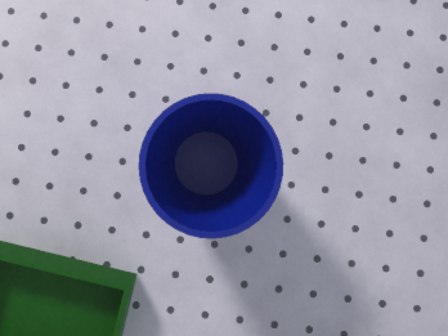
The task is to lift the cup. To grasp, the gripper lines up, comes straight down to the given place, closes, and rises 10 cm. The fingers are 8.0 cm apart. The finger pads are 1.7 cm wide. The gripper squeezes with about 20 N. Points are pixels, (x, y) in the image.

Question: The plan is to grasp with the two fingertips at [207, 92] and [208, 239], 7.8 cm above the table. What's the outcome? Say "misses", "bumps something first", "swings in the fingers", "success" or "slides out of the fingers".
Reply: success
